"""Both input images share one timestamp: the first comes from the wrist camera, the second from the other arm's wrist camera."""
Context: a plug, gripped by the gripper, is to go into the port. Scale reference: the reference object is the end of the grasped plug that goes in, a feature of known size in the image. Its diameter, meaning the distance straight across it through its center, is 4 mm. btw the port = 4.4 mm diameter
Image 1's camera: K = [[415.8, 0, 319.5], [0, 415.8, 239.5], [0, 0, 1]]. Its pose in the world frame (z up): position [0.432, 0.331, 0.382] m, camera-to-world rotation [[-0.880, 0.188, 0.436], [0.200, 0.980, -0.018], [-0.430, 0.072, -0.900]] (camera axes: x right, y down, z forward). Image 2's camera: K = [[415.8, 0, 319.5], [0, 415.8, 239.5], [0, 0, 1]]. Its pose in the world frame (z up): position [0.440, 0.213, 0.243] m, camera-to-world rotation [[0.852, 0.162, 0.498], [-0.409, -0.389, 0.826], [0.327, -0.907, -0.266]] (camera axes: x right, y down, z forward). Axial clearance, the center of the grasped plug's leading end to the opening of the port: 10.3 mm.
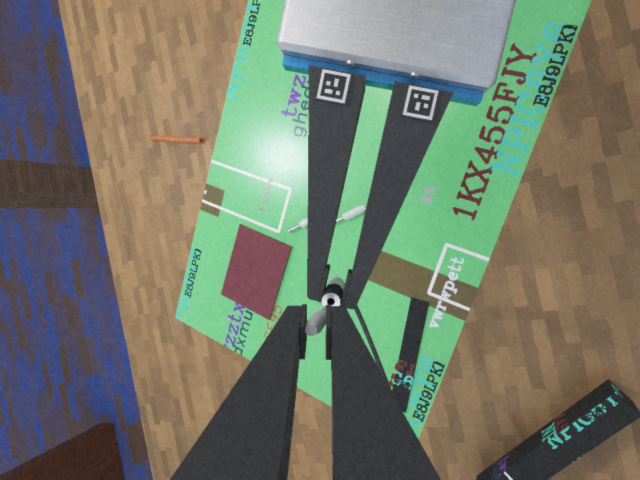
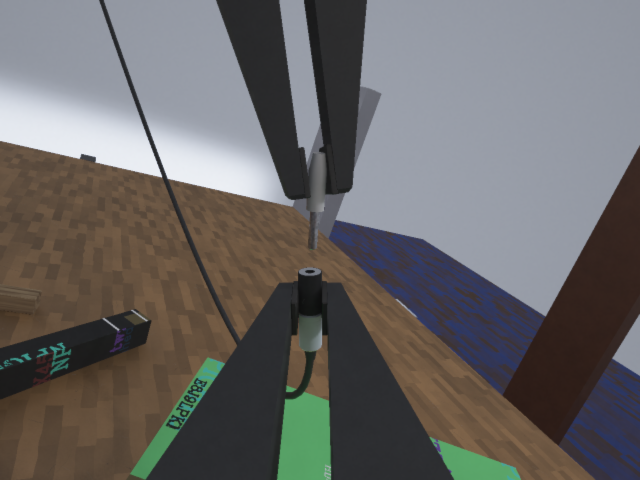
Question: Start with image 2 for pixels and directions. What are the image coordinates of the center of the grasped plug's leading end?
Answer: (312, 248)
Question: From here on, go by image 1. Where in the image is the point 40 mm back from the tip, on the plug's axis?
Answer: (311, 329)
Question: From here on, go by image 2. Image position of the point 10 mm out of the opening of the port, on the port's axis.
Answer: (309, 250)
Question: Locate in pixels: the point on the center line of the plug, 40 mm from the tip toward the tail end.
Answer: (318, 157)
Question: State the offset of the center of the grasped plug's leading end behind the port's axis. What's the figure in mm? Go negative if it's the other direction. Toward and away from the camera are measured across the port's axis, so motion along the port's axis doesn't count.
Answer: 1.0
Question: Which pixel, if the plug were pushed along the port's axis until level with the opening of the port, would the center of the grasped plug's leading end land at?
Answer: (312, 270)
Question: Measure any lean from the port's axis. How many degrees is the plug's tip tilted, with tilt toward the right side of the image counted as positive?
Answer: -4.2°
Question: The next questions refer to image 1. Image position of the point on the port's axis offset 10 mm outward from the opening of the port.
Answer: (329, 307)
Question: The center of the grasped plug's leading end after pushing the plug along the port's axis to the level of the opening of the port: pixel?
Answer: (328, 303)
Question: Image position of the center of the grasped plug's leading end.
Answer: (326, 308)
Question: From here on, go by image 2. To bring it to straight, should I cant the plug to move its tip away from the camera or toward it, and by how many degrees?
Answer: Tip toward the camera, 4.6°
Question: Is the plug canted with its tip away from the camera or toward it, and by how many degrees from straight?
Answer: Tip away from the camera, 4.6°
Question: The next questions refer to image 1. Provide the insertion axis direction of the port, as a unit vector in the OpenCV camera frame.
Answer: [0.12, -0.14, 0.98]
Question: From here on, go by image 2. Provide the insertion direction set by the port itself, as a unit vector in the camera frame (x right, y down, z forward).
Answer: [0.00, 0.96, 0.29]
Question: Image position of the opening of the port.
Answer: (309, 271)
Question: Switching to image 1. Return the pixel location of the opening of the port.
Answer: (330, 301)
